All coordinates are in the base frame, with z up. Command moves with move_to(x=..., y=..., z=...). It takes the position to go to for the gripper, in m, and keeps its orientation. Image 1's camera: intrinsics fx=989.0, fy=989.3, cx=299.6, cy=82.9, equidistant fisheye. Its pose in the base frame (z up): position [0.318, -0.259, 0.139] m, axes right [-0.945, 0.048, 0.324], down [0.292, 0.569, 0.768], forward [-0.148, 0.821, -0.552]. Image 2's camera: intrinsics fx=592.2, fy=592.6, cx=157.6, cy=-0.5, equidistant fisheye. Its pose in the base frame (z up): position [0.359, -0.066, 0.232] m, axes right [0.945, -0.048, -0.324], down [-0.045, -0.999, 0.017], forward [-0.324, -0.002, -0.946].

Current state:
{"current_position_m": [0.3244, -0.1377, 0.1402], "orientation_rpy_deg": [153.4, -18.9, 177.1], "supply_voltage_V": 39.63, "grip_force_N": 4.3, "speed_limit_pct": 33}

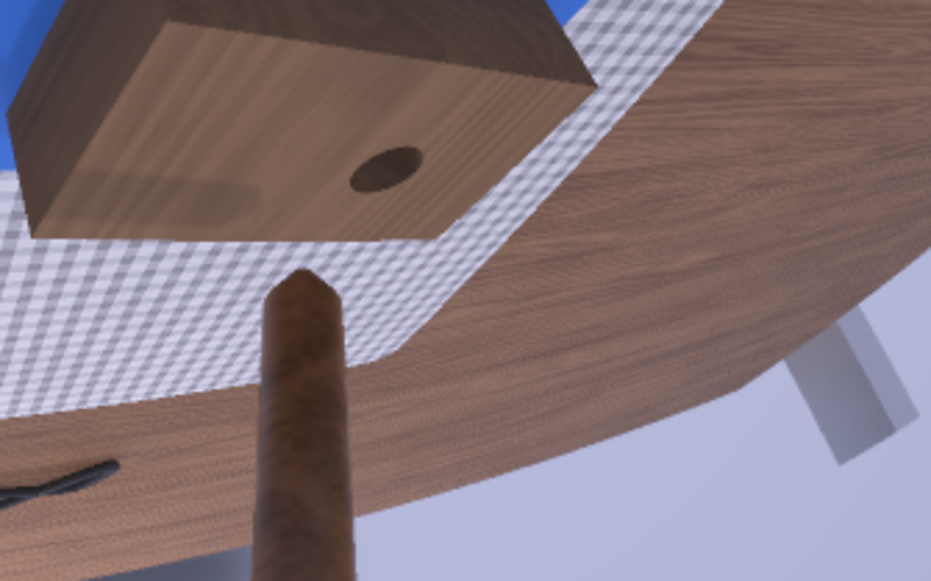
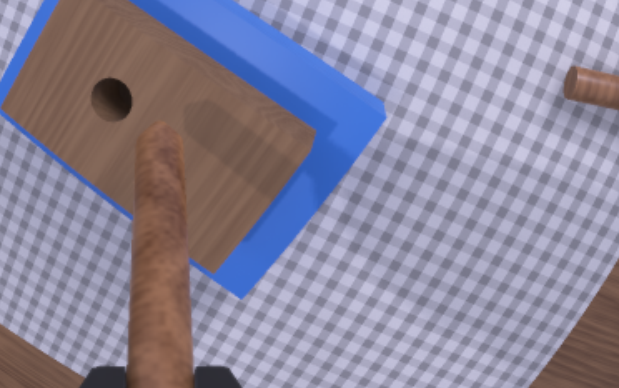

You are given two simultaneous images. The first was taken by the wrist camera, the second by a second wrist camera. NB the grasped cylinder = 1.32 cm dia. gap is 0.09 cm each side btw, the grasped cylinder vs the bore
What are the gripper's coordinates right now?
[0.3244, -0.1377, 0.1402]
